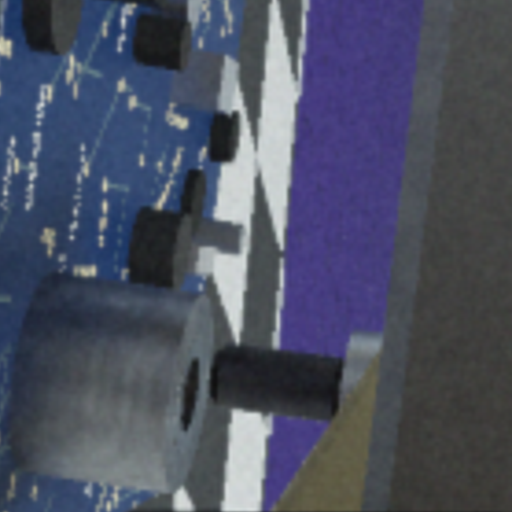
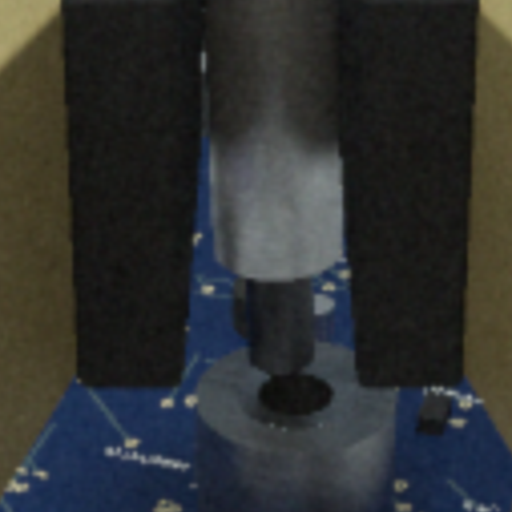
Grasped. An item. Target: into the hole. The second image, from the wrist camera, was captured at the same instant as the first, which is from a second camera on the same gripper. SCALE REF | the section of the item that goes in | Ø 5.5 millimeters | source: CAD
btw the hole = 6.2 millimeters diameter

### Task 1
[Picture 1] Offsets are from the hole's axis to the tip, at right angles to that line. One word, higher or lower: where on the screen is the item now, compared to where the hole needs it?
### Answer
higher

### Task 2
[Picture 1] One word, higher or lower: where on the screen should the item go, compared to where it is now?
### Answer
lower

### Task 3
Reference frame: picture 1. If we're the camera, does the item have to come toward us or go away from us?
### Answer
toward us
